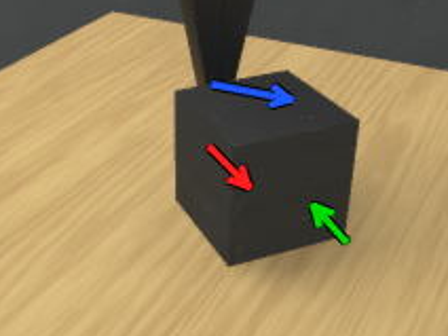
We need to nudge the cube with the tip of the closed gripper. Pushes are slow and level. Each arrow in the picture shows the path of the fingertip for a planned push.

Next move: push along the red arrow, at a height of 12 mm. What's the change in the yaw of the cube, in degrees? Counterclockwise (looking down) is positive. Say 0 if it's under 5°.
0
